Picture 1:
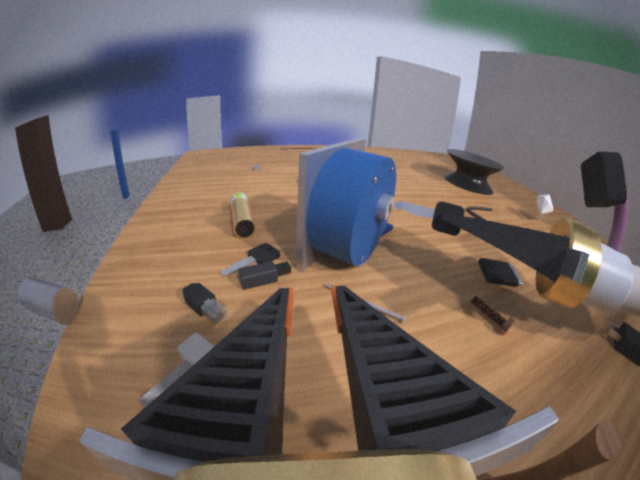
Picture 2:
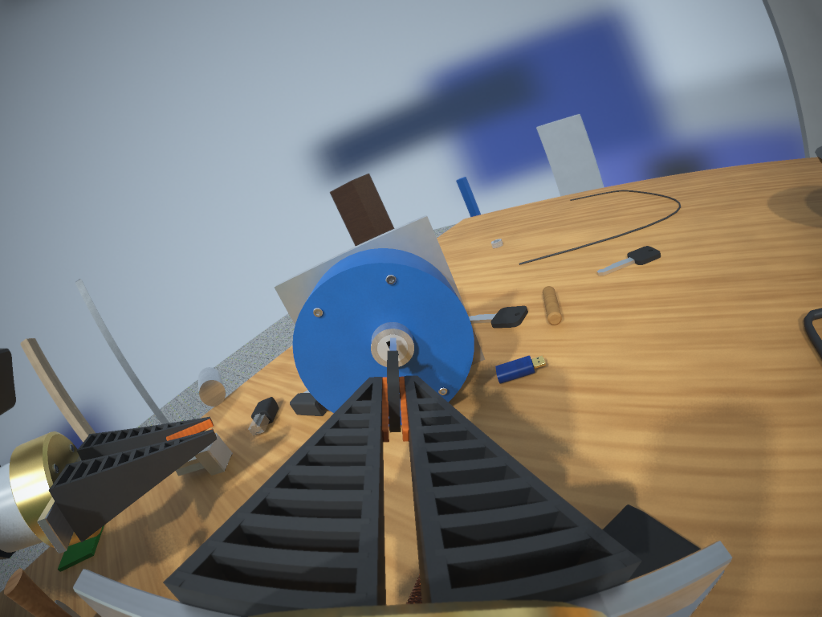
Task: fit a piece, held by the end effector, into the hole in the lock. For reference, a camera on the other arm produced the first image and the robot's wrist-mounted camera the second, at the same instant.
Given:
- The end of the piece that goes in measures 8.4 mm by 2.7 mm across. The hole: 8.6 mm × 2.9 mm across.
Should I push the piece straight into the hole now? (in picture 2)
No. Swing the piece's tail end 4° to the far side, pivoting on its tip. Turn it 22° counterclockwise, as seen from its tail end. Move the piece 3.9 mm to the far side. Then slide it straight in.

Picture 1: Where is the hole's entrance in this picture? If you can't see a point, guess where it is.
(389, 208)

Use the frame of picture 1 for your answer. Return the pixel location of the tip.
(395, 205)

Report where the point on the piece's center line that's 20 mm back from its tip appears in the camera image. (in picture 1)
(418, 210)

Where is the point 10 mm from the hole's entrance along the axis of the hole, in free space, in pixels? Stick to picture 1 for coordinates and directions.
(401, 212)

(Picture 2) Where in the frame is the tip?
(393, 344)

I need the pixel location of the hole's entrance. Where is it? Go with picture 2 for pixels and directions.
(392, 348)

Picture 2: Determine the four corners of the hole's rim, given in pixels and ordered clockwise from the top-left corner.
(385, 342), (391, 339), (399, 355), (393, 357)

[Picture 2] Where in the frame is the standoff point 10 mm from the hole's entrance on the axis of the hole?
(393, 358)

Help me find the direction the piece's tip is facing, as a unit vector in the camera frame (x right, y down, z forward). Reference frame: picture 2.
[-0.03, -0.28, 0.96]

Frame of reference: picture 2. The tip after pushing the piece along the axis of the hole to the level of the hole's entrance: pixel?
(393, 341)

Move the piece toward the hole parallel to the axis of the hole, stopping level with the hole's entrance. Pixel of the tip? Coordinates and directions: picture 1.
(391, 203)
